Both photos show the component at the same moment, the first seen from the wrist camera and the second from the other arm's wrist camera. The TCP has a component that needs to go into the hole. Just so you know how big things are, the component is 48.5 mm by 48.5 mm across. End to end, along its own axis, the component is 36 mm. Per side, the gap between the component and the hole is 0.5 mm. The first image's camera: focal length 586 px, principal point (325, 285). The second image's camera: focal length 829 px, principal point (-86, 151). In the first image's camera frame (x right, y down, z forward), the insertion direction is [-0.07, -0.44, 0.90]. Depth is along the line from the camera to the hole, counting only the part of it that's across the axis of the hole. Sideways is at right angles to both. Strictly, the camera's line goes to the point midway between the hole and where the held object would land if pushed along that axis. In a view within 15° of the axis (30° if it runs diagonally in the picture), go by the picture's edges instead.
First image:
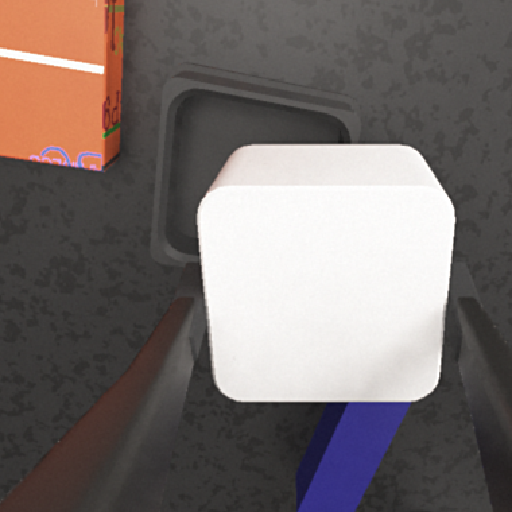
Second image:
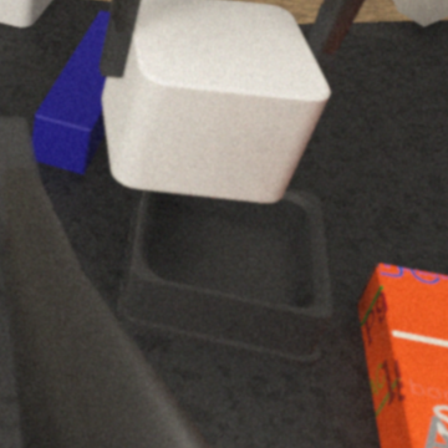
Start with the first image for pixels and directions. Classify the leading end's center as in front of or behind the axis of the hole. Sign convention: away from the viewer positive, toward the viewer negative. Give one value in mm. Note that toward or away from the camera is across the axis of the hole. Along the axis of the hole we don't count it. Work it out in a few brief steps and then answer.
The first image: leading end at (325, 239), hole at (251, 191)
The second image: leading end at (186, 143), hole at (231, 233)
Let g be the gap along the axis, d the offset away from the first image's camera, and s the offset to the right in the first image
s ≈ 20.3 mm
In the first image it looks 8.6 mm out along the axis: 0.29 g + 0.94 d - 0.18 s = 8.6
In the second image it looks 21.8 mm out along the axis: 0.75 g + 0.61 d - 0.24 s = 21.8
Solving: g = 33.3 mm, d = 2.8 mm
So: 2.8
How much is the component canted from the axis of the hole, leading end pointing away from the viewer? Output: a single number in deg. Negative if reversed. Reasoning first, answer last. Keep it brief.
If it were straight, the component would be seen about 22° from end-on
It's seen about 21° from end-on
Its back end leans 22 - 21 = 1° toward the viewer, so its leading end points away from the viewer
So: 1
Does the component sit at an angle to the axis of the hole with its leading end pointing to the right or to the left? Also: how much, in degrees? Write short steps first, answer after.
Leading end at (325, 239)
30 mm back along its center line: (325, 291)
If it were straight, that would be at (335, 291)
The difference has a component of 9.3 px to the left
At about 4.74 px/mm, that's 9.3 / 4.74 = 2.0 mm
Its back end leans asin(2.0 / 30) = 4° that way, so its leading end points to the right
So: 4 degrees right
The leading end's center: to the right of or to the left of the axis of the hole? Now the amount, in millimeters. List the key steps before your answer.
Leading end at (325, 239), hole at (251, 191)
Gap along the axis ≈ 33.0 mm
Pushed straight in, it lands at (318, 200)
Its miss has a component of 66.9 px to the right
Scale that way ≈ 3.29 px/mm
Offset = 66.9 / 3.29 = 20.3 mm
So: 20.3 mm right
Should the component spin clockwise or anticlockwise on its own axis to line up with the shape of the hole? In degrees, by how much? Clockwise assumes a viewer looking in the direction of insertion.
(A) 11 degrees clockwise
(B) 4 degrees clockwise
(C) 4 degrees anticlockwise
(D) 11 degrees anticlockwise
A
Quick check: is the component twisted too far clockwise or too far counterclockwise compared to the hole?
counterclockwise
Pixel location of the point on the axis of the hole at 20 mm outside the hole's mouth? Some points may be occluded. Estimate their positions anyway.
(248, 212)
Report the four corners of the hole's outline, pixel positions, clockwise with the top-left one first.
(176, 91), (349, 124), (316, 276), (161, 252)
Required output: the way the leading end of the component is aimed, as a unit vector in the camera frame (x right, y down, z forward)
[0.00, -0.43, 0.90]
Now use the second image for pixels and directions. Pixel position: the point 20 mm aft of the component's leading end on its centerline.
(205, 89)
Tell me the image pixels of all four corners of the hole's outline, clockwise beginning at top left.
(158, 171), (309, 199), (319, 308), (146, 271)
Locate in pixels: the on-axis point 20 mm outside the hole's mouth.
(247, 186)
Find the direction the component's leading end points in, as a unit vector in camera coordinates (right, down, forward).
[-0.06, 0.77, 0.64]
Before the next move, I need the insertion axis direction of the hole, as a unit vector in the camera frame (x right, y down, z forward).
[0.00, 0.78, 0.63]
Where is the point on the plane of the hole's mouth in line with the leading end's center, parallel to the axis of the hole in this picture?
(166, 222)
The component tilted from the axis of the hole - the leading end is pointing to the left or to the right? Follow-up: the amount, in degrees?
4 degrees left
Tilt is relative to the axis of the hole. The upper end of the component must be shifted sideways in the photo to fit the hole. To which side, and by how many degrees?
Left, 4°
